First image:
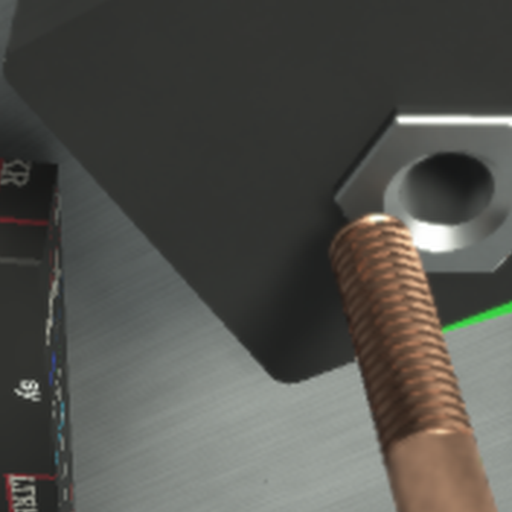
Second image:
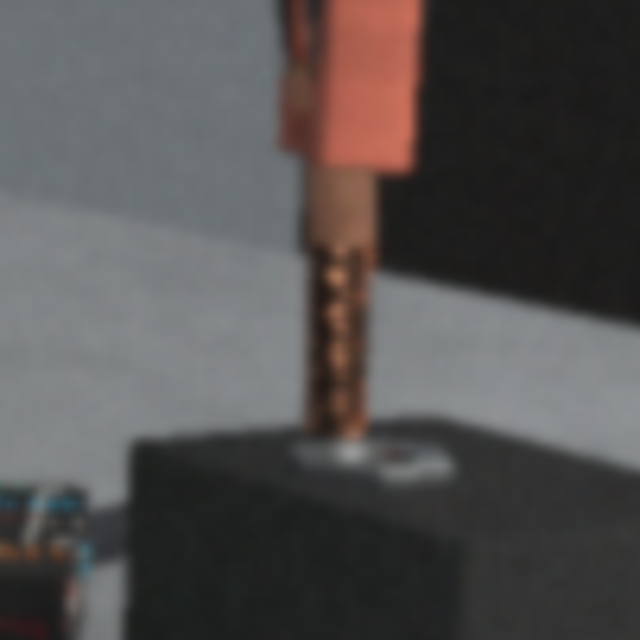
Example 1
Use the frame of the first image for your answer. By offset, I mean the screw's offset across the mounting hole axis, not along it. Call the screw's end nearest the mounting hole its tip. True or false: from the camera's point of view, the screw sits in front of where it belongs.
False

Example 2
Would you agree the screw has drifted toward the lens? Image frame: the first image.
No

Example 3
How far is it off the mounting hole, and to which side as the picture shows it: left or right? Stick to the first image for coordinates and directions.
9.2 mm to the left

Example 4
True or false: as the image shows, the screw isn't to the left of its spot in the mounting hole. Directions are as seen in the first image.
False

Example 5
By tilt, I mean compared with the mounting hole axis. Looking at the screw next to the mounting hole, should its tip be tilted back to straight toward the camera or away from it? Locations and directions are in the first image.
Its tip should be tilted back away from the camera.

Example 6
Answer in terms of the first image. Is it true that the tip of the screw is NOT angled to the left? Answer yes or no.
no

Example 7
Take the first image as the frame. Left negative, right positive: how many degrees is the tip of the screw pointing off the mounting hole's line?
-9°
